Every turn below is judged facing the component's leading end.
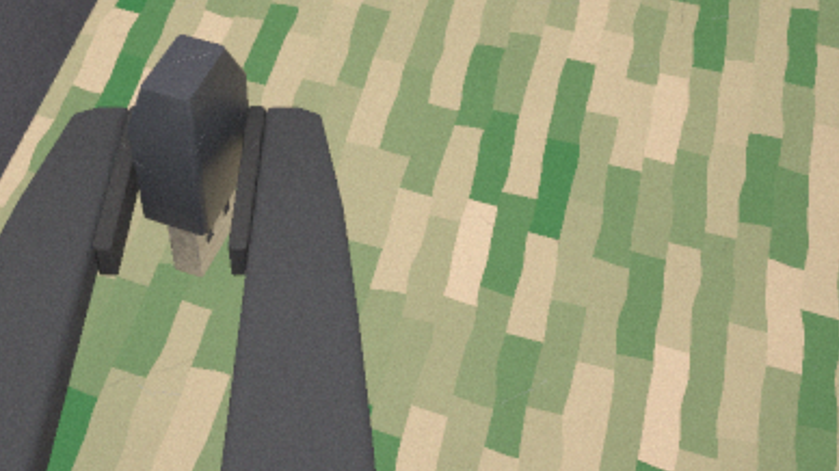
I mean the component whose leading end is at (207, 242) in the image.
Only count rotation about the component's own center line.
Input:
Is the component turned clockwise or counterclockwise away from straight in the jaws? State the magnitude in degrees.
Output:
20° counterclockwise
